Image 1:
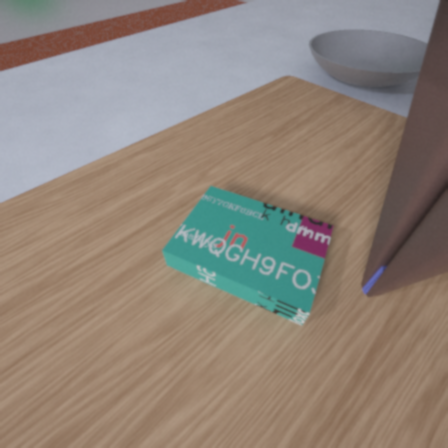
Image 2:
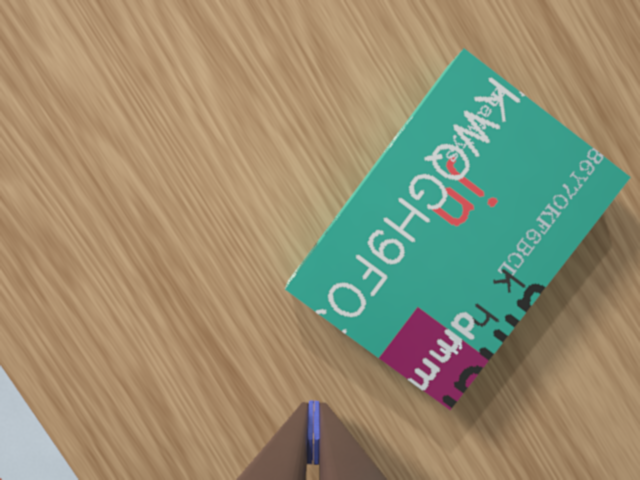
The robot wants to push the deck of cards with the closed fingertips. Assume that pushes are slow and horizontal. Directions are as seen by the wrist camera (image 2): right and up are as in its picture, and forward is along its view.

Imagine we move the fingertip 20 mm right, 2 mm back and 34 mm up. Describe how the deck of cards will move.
It slides along with almost no turn.

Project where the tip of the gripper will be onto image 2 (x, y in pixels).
(379, 306)
